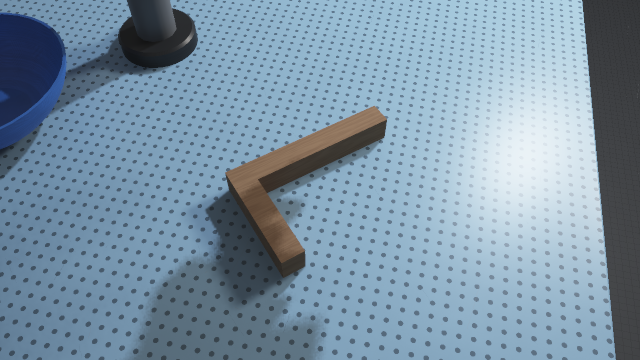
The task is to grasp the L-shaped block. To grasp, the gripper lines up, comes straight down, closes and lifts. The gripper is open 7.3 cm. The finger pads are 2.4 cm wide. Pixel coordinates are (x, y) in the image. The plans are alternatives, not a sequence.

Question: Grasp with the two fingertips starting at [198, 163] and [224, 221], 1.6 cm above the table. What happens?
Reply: The fingers miss it, and close on air.

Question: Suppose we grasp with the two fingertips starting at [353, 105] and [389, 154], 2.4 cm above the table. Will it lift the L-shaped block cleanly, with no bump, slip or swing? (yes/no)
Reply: yes

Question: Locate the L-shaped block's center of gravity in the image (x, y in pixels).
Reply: [296, 177]

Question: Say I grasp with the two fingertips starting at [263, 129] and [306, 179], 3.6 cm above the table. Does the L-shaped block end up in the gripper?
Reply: No

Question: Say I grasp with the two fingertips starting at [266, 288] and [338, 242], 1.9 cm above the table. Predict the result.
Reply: It's held firmly, and lifts cleanly.

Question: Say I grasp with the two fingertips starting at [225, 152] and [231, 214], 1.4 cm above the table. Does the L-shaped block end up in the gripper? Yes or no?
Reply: No
